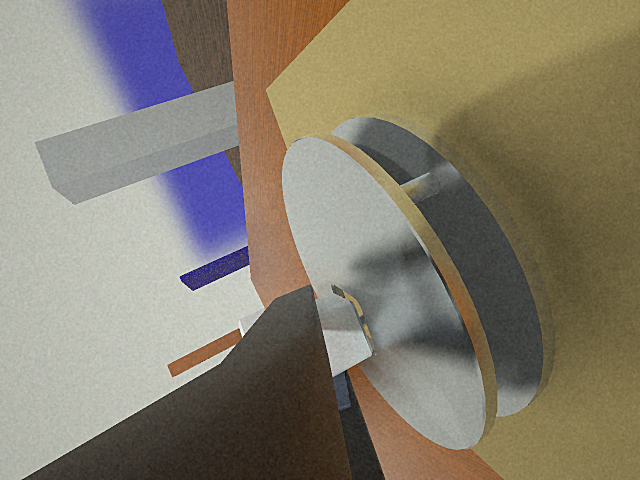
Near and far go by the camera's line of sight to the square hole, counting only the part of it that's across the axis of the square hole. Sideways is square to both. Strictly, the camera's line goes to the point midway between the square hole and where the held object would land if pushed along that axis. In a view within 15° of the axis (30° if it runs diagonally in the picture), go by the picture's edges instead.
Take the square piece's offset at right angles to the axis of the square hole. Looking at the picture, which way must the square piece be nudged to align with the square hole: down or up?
Up
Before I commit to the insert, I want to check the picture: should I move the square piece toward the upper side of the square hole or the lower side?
Move it toward the upper side in the picture.
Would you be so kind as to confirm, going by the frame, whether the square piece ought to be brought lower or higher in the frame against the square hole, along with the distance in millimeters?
Higher, 0.8 mm
